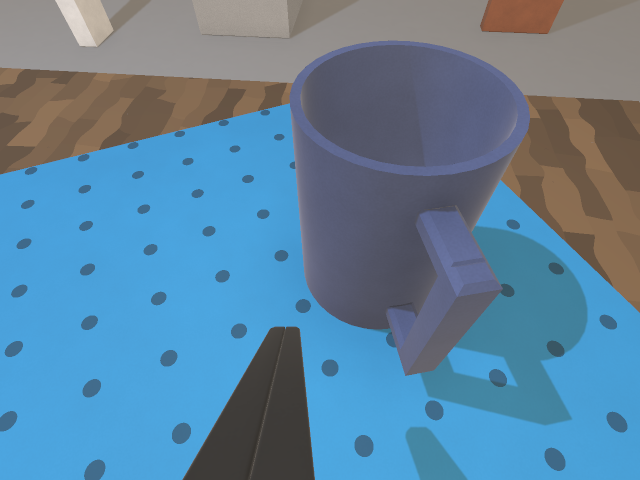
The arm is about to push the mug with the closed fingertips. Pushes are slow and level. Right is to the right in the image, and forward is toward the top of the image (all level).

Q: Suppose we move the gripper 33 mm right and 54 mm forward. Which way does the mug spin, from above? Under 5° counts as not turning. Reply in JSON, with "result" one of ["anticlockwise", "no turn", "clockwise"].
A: {"result": "no turn"}

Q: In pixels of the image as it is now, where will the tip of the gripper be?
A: (386, 189)

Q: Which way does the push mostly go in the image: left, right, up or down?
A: up

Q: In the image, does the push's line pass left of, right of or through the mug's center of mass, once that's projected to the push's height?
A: Through it
